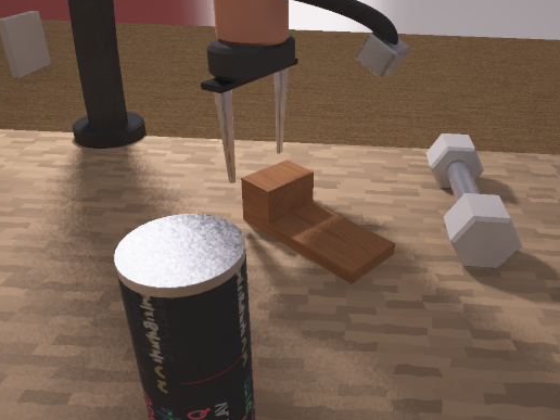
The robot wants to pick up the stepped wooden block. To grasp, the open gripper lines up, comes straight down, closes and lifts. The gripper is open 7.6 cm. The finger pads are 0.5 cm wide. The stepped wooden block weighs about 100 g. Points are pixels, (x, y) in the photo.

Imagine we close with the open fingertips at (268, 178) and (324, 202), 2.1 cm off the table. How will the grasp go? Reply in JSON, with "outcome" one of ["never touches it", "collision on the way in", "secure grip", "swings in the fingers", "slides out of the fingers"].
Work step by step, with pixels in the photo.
Way in: clear.
The fingers overlap it by 2.6 cm from their tips.
Width at the pads: 3.7 cm
Once gripped, the pads press on it head-on.
Weight: about 100 g
Center of mass: (298, 212), 3.5 cm horizontally from the middle of where it's gripped
The pads can hold that.
Answer: {"outcome": "secure grip"}
